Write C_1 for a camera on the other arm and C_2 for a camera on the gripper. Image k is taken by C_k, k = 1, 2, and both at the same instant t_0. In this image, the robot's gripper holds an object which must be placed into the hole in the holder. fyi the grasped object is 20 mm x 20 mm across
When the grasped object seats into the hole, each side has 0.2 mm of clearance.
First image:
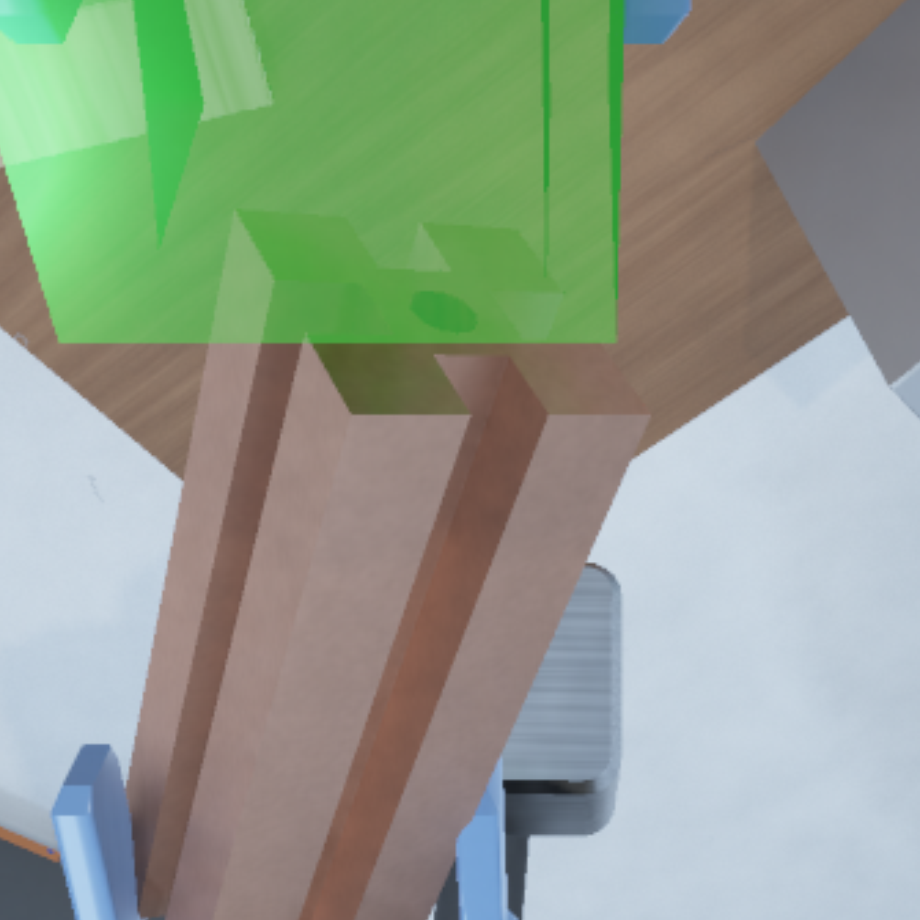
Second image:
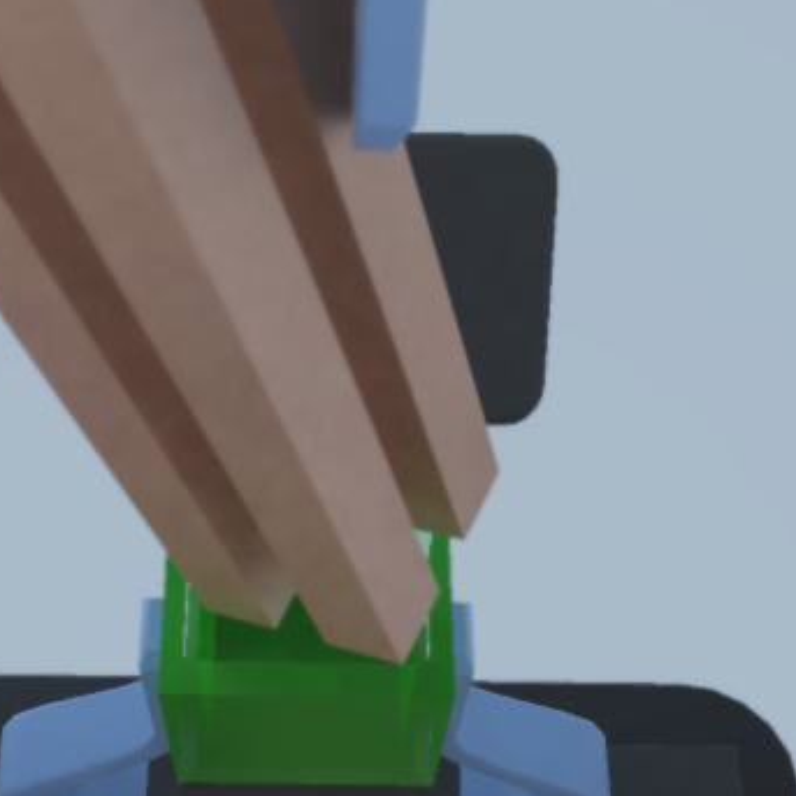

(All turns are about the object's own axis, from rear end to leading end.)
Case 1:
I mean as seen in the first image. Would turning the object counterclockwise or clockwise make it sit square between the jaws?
clockwise
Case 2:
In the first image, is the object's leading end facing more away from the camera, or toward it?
toward
